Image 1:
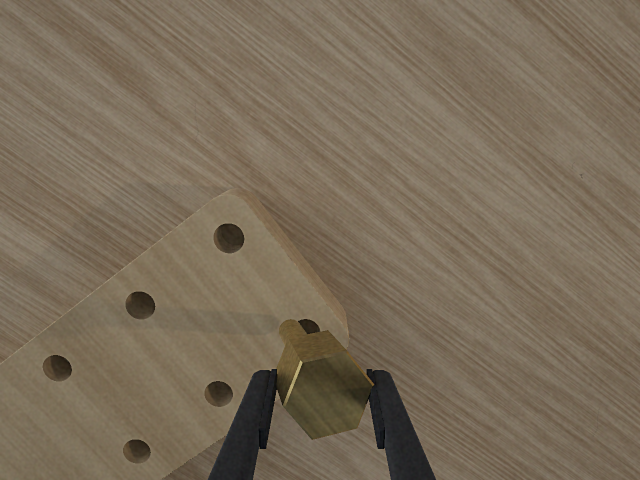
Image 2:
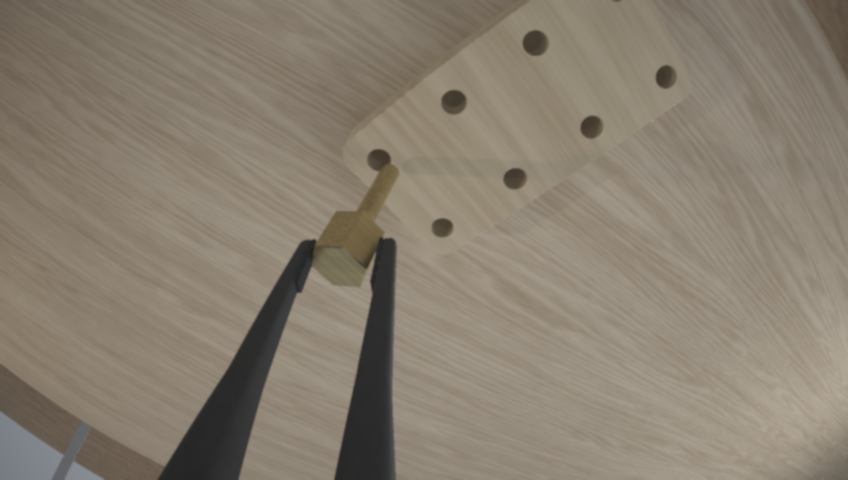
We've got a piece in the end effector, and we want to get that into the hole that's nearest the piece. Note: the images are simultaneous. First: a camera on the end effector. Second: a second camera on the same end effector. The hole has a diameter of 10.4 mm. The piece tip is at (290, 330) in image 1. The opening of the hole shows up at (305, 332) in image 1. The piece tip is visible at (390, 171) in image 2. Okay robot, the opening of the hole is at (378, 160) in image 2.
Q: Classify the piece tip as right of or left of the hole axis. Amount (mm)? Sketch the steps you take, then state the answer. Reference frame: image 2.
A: Tip at (390, 171), hole at (378, 160)
Gap along the axis ≈ 5.2 mm
Pushed straight in, it lands at (391, 166)
Its miss has a component of 13.8 px right
Scale that way ≈ 2.37 px/mm
Offset = 13.8 / 2.37 = 5.8 mm
So: right, 5.8 mm

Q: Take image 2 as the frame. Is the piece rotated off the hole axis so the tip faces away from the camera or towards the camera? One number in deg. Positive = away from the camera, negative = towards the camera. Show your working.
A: If it were straight, the piece would be seen about 25° from end-on
It's seen about 39° from end-on
Its rear end leans 39 - 25 = 14° away from the camera, so its tip points towards the camera
So: -14

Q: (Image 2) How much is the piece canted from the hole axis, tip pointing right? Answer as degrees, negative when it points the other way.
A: 9

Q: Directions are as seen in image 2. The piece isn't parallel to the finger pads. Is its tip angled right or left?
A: right
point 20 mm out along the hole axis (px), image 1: (303, 360)
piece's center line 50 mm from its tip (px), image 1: (323, 385)
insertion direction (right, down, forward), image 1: [0.00, -0.22, 0.98]
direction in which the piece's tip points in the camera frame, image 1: [-0.22, -0.06, 0.97]
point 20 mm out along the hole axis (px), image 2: (372, 180)
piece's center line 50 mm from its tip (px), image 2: (344, 255)
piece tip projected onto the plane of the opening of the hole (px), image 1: (291, 324)

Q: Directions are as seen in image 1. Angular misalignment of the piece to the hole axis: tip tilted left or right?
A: left

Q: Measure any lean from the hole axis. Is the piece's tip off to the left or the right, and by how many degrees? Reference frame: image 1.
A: The left, 12°
